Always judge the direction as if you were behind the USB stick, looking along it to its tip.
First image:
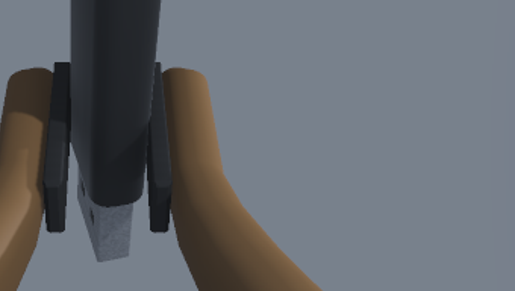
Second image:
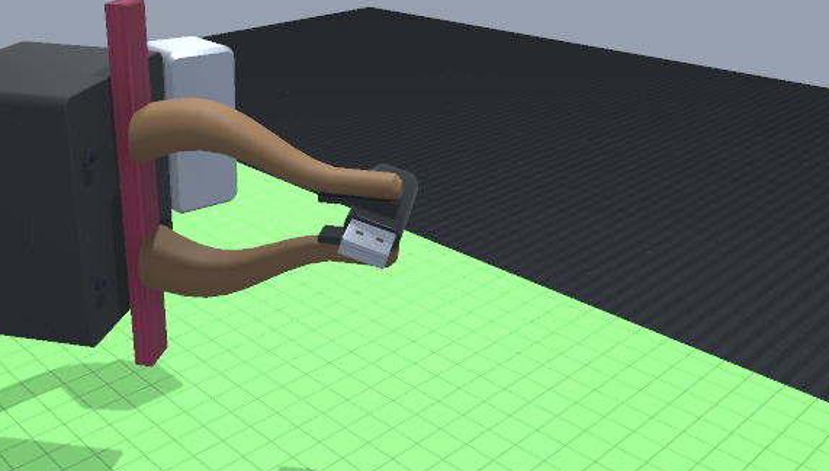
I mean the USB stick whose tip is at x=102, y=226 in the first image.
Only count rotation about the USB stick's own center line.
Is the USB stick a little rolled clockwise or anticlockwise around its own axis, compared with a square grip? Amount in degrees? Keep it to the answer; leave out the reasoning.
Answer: 15.1° anticlockwise
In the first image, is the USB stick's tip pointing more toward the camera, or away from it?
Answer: Away
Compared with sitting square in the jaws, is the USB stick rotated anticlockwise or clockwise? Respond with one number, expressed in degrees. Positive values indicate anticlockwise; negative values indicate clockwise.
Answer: 15.1
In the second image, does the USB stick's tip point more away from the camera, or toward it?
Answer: Toward
